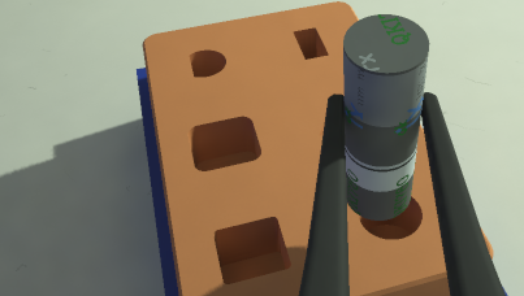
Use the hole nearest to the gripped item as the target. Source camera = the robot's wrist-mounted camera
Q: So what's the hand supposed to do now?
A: Tilt the gripped item's back end 7° away from the camera, pivoting on its tip. Shift the gripped item 4.2 mm right and 6.5 mm away from the camera. Then guide it straight in.
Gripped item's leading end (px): (377, 191)
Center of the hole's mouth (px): (390, 213)
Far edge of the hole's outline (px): (391, 189)
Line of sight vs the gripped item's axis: 34°
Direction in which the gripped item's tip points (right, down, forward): [0.01, 0.68, 0.74]
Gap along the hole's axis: 17.6 mm
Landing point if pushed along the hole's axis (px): (376, 229)
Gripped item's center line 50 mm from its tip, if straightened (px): (384, 57)
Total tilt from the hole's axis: 7°
